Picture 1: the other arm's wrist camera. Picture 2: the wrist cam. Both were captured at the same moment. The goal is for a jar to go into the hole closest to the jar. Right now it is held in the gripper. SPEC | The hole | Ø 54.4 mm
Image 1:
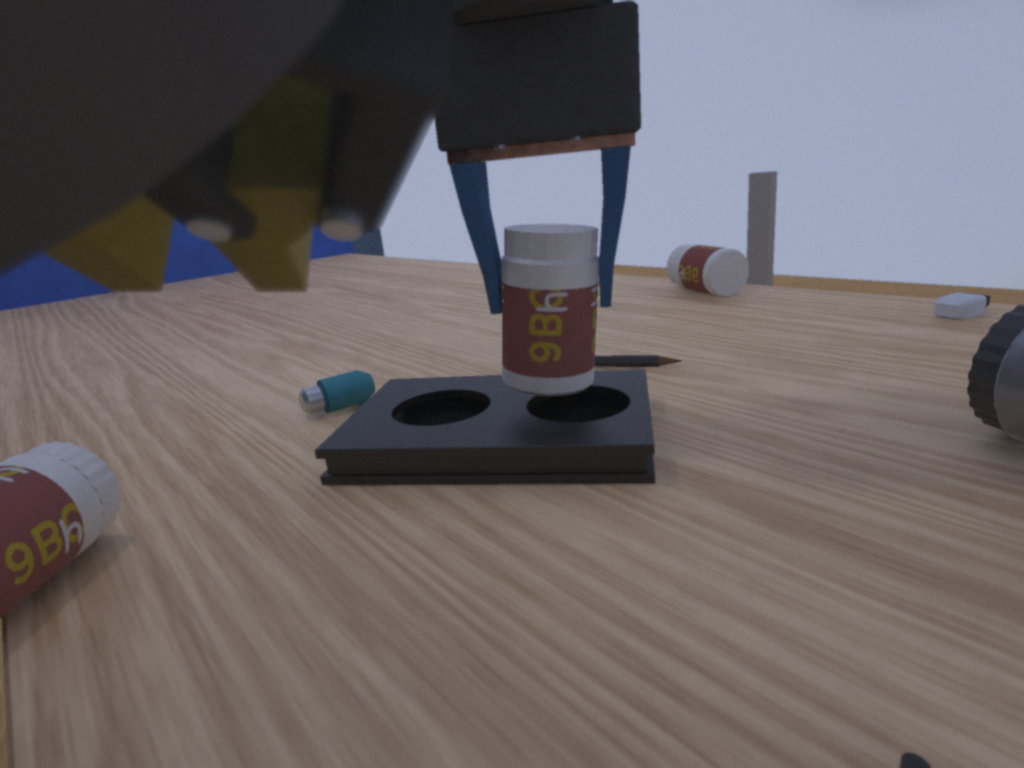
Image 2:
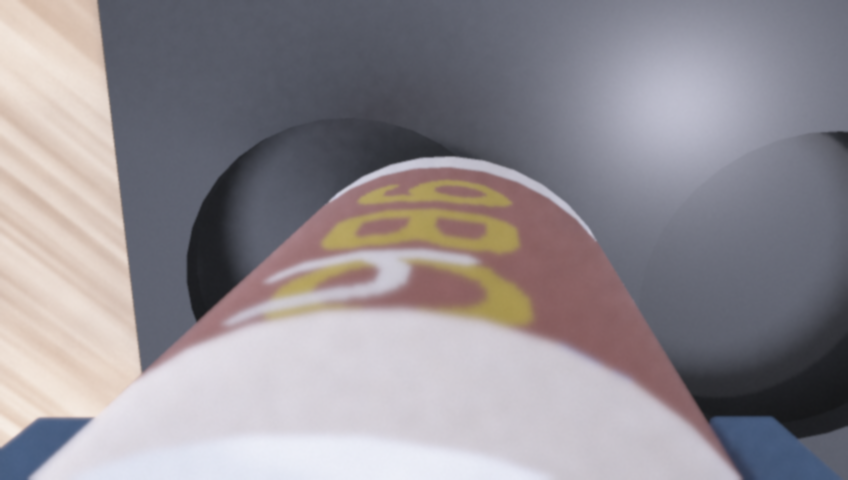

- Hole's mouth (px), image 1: (577, 402)
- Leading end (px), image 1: (547, 381)
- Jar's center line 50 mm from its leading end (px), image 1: (549, 285)
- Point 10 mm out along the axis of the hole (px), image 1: (576, 384)
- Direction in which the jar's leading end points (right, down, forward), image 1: [0.00, 0.94, 0.34]
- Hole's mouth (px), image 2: (353, 286)
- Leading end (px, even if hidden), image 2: (446, 318)
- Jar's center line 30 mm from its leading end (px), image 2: (428, 443)
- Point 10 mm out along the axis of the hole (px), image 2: (345, 310)
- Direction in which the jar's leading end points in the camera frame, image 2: [0.10, -0.28, 0.95]
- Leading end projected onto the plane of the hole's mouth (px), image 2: (444, 286)
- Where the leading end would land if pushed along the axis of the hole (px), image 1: (549, 403)

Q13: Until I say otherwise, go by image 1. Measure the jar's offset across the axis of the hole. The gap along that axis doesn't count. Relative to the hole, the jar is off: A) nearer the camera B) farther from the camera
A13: B

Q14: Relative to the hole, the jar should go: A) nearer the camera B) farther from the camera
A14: A

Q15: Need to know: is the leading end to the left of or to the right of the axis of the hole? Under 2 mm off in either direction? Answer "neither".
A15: Left

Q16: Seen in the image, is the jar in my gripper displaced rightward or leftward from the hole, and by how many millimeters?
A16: Leftward, 14.8 mm

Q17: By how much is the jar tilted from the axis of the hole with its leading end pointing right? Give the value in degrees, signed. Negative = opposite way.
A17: -5

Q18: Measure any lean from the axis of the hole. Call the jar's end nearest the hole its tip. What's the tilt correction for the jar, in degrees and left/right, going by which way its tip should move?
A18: 5° right

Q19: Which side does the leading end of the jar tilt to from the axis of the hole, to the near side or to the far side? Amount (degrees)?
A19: Far side, 1 degree
